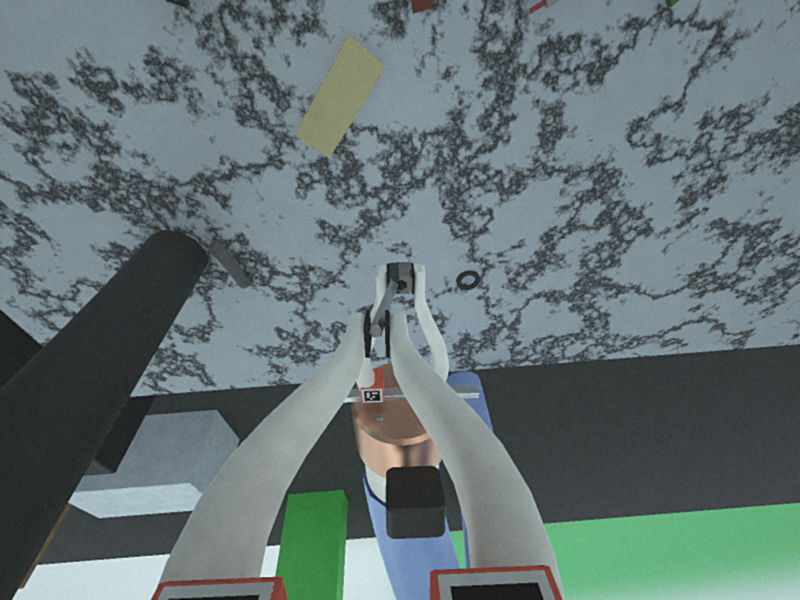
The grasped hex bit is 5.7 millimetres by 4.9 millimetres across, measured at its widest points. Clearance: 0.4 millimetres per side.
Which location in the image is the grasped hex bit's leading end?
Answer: (393, 285)
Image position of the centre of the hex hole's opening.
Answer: (401, 285)
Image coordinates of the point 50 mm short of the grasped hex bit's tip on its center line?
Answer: (381, 315)
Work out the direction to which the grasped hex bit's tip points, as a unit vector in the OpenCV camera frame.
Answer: [0.08, -0.30, 0.95]
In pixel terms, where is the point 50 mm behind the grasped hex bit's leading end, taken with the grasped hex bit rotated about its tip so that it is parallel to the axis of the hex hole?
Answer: (395, 325)
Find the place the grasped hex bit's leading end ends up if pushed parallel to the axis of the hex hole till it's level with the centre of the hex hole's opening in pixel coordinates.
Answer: (393, 285)
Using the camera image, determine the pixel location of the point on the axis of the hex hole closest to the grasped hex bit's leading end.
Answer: (401, 285)
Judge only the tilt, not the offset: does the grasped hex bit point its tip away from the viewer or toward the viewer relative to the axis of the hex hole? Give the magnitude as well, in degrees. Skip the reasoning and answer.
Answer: Away, 6 deg
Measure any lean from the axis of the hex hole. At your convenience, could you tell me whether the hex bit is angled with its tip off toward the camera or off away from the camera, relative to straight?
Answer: Away
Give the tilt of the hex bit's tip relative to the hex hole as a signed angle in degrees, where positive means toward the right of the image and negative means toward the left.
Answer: +6°
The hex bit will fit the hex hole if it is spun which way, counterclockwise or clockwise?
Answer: counterclockwise
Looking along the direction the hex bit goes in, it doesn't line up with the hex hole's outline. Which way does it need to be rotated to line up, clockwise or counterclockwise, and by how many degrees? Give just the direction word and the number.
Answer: counterclockwise 15
